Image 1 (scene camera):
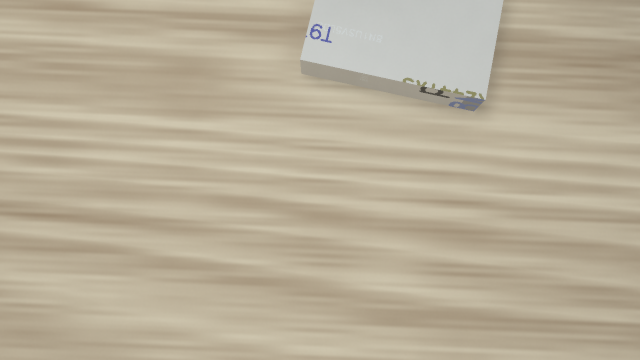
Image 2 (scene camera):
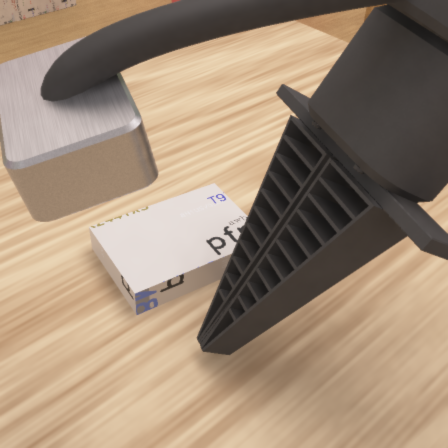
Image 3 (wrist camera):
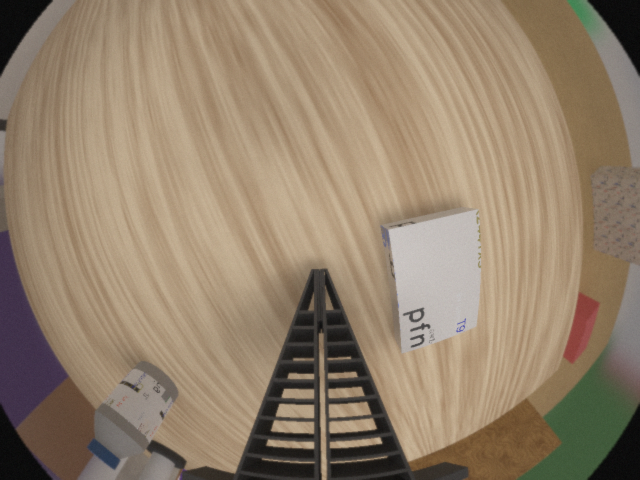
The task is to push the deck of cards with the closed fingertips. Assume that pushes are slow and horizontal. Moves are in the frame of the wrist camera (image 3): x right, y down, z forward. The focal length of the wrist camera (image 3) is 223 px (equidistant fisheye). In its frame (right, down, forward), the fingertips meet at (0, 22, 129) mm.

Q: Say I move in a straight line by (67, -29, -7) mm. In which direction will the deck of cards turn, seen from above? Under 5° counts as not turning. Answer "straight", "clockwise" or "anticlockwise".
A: clockwise

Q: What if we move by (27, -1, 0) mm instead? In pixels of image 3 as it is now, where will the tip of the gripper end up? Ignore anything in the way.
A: (365, 275)

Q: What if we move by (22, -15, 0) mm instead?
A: (358, 252)
